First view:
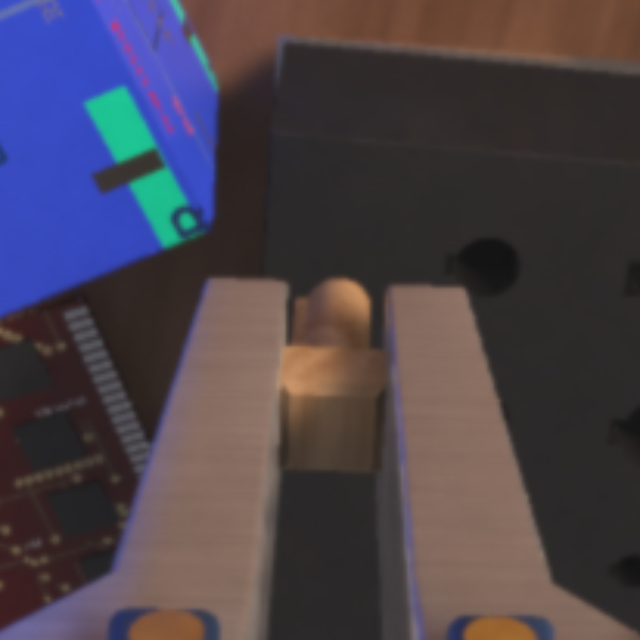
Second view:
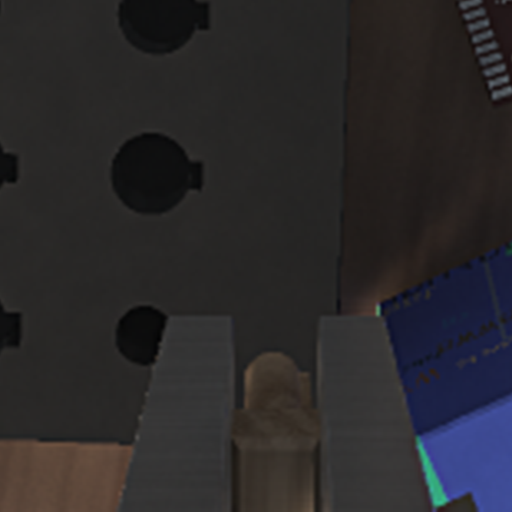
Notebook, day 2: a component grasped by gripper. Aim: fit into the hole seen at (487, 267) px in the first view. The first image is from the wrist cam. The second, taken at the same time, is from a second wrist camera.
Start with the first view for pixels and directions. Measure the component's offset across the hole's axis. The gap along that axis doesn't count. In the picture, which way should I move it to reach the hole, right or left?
right

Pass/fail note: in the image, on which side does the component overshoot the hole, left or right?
Left

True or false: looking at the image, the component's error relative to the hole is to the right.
False

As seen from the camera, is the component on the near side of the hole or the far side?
near

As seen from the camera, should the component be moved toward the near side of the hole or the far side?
far

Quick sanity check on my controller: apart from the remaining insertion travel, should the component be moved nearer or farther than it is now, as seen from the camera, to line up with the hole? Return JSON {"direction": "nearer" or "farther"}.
{"direction": "farther"}
